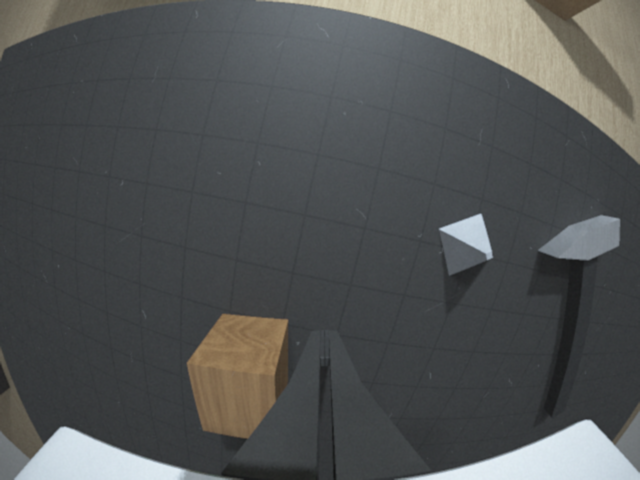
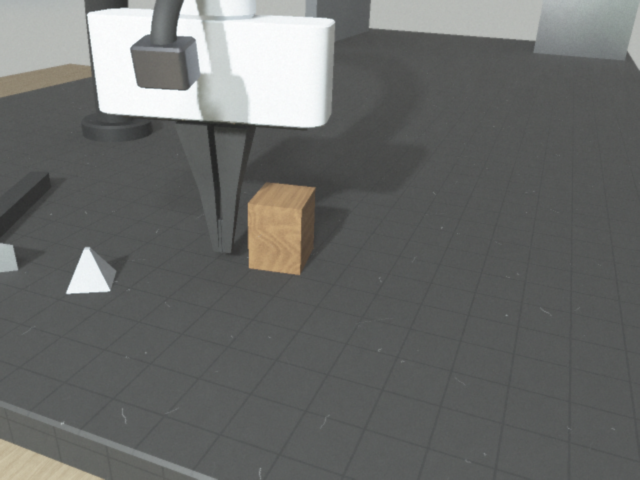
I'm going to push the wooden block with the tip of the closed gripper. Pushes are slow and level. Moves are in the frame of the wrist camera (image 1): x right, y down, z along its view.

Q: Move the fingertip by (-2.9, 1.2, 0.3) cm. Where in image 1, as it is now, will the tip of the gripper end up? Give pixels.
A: (274, 351)

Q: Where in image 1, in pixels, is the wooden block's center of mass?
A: (246, 374)

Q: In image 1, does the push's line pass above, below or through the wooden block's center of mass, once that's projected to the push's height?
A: Through it

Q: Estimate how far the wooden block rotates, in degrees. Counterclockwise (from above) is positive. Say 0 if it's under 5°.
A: 0

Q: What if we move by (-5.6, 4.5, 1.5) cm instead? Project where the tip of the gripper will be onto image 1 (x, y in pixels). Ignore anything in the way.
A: (241, 384)

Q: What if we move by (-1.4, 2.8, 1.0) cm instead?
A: (302, 369)

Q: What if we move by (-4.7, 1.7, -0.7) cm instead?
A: (243, 362)

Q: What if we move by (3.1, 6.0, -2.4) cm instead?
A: (379, 439)
